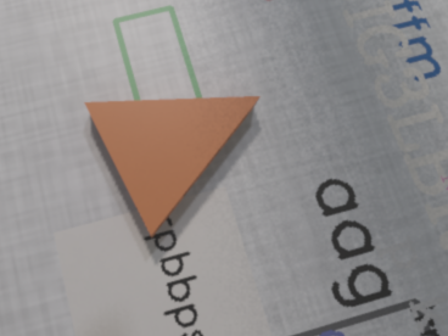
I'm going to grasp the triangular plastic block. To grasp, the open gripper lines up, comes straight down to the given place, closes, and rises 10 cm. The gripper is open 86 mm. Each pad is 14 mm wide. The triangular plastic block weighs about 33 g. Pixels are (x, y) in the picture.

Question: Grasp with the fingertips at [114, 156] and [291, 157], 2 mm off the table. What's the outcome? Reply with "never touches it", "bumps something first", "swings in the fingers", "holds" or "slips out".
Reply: bumps something first
